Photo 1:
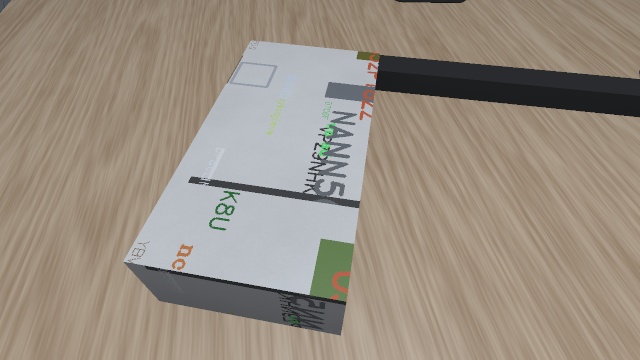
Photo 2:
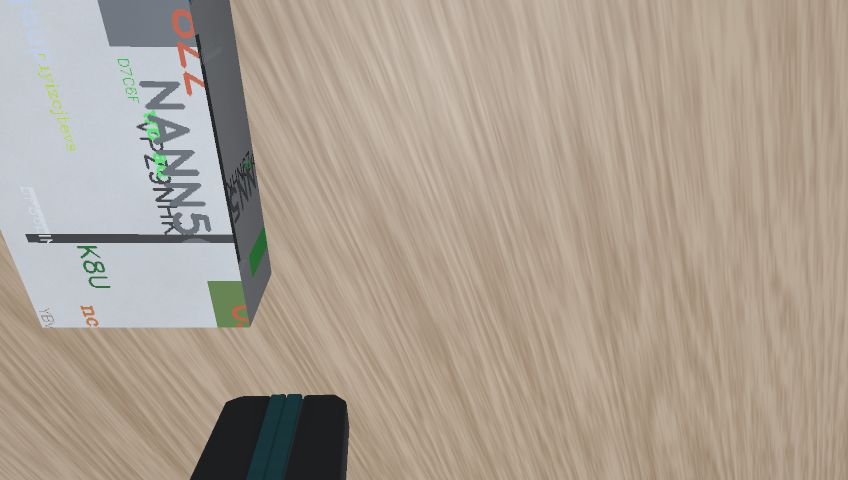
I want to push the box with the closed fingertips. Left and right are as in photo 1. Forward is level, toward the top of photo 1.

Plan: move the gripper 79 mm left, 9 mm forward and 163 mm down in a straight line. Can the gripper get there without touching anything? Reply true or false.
false
